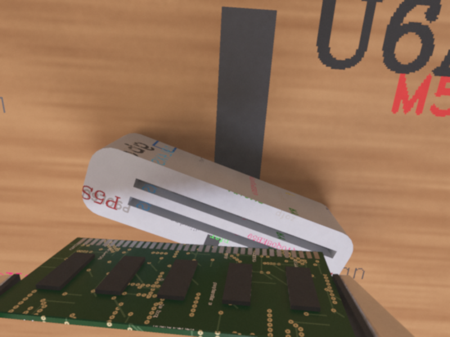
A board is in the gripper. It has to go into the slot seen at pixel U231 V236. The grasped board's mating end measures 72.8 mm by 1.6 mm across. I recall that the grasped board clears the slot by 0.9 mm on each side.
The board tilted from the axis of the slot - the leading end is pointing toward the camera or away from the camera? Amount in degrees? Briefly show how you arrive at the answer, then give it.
Leading end at [194, 246]
30 mm back along its center line: [158, 325]
If it were straight, that would be at [175, 335]
The difference has a component of 7.1 px toward the camera
At about 4.0 px/mm, that's 7.1 / 4.0 = 1.8 mm
Its rear end leans asin(1.8 / 30) = 3° that way, so its leading end points away from the camera
=> away, 3 degrees
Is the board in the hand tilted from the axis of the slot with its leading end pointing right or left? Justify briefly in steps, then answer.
Leading end at [194, 246]
30 mm back along its center line: [158, 325]
If it were straight, that would be at [175, 335]
The difference has a component of 17.9 px left
At about 5.23 px/mm, that's 17.9 / 5.23 = 3.4 mm
Its rear end leans asin(3.4 / 30) = 7° that way, so its leading end points right
=> right
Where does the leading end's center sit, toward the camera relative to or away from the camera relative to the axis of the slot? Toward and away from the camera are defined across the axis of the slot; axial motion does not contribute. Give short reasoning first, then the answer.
Leading end at [194, 246], slot at [231, 236]
Gap along the axis ≈ 15.4 mm
Pushed straight in, it lands at [199, 220]
Its miss has a component of 13.2 px toward the camera
Scale that way ≈ 2.53 px/mm
Offset = 13.2 / 2.53 = 5.2 mm
=> toward
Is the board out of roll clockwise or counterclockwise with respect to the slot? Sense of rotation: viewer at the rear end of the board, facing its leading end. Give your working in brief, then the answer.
Across its leading end, its midline runs from [82, 239] to [316, 253]
Matched to the slot, that would run from [85, 199] to [304, 293]
So it's rolled about 22° counterclockwise
=> counterclockwise
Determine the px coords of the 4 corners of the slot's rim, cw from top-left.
[130, 196], [327, 266], [323, 273], [127, 204]
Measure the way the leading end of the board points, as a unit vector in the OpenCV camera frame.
[0.11, -0.24, 0.96]
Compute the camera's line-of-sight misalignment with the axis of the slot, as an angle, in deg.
32 degrees
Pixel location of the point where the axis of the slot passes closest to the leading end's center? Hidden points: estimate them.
[231, 264]
